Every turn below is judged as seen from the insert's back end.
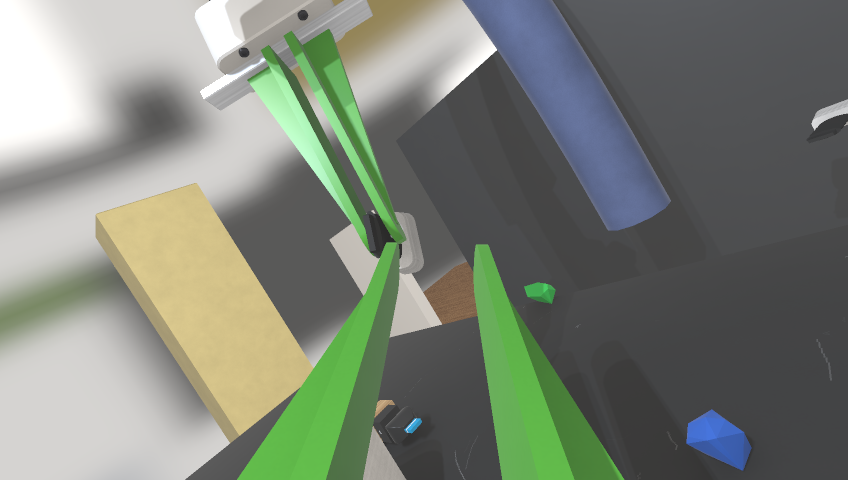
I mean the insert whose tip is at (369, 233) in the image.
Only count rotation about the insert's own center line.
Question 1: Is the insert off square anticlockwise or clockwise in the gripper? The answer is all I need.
Anticlockwise
